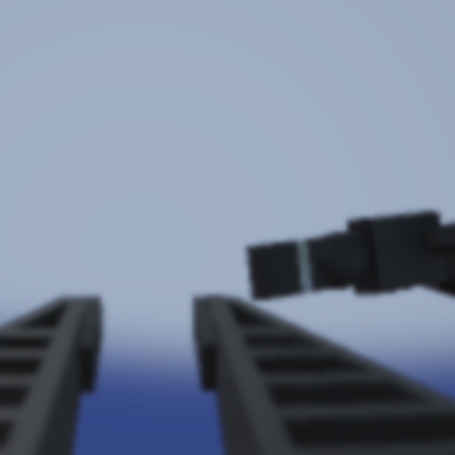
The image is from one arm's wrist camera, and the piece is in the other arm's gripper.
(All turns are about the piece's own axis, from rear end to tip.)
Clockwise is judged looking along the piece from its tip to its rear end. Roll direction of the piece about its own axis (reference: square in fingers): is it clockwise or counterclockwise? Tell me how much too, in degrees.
19 deg clockwise
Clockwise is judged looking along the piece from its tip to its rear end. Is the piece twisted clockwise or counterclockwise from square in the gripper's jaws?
clockwise
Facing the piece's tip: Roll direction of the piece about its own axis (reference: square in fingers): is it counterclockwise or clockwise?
clockwise
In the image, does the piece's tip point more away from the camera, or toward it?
toward
